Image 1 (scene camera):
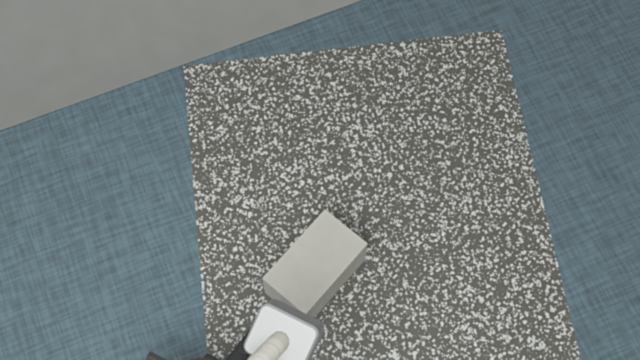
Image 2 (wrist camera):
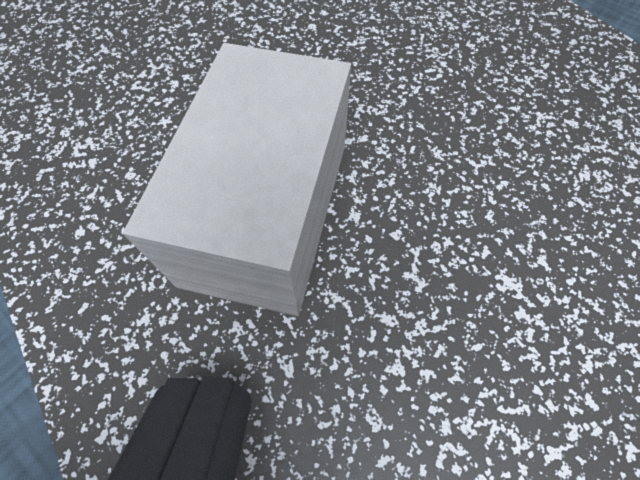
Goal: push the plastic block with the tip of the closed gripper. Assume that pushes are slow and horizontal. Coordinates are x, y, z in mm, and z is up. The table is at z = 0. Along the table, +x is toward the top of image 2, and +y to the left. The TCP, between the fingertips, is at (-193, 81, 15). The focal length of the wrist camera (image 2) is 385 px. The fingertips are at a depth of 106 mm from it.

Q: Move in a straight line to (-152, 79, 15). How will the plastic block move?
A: It slides along with almost no turn.

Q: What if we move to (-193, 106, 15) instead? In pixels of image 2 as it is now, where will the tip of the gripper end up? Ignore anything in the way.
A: (113, 398)

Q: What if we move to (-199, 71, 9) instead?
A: (245, 424)

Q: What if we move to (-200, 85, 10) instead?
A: (193, 428)
